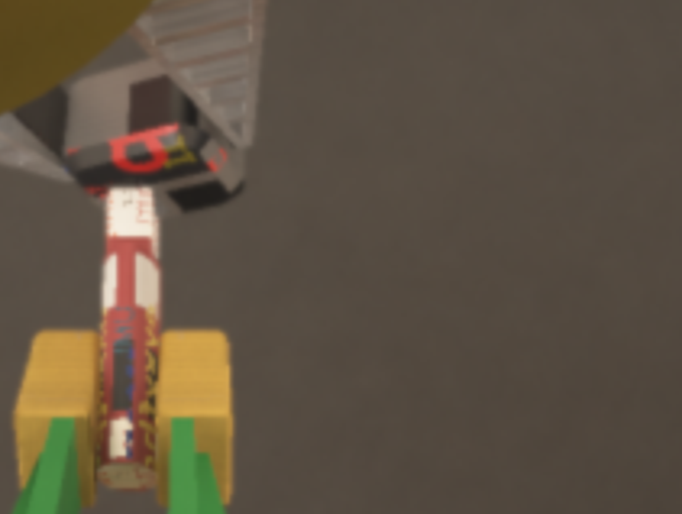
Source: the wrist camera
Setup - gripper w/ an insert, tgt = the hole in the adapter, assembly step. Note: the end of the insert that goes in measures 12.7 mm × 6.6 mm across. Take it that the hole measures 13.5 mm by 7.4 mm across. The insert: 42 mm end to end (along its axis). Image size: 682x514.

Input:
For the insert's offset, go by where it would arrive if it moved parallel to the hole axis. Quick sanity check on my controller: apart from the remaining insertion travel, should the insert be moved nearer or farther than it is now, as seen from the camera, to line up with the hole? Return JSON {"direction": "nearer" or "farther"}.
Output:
{"direction": "farther"}
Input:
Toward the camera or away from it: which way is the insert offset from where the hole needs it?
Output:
Toward
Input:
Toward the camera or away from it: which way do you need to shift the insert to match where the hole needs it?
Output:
Away
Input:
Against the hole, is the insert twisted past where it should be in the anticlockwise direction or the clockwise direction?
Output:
clockwise
